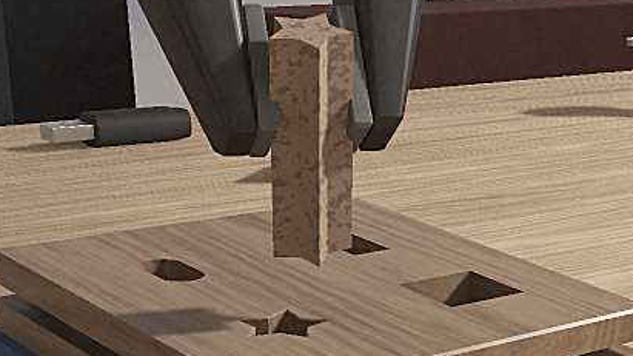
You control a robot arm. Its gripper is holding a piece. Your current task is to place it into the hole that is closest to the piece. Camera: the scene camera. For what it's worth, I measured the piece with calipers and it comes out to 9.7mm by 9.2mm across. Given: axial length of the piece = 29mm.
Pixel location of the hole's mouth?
(281, 324)
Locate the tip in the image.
(309, 246)
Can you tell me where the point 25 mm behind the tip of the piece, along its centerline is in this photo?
(308, 64)
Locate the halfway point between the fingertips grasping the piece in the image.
(310, 142)
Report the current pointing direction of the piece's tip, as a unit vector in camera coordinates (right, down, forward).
[-0.13, 0.84, 0.53]
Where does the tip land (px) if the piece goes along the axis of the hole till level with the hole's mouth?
(310, 315)
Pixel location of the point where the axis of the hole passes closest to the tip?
(281, 253)
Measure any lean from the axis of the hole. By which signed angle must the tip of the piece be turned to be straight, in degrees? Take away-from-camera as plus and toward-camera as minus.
-16°
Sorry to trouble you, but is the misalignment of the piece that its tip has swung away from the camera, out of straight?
Yes
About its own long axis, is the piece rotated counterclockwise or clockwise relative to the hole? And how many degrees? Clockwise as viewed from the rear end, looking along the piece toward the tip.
clockwise, 18°
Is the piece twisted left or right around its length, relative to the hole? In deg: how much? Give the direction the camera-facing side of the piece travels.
left, 18°
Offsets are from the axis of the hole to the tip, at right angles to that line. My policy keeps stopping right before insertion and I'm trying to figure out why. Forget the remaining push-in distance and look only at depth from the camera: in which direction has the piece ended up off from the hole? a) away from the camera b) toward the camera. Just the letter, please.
a
